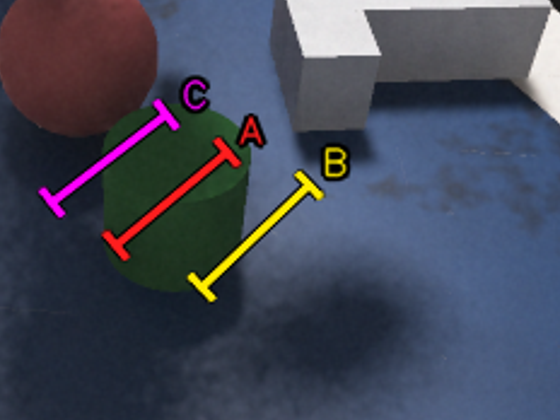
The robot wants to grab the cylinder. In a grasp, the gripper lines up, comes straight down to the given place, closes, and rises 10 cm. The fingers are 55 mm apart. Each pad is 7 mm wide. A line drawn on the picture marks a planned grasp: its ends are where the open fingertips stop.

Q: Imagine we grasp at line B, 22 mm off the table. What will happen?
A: The fingers miss it, and close on air.
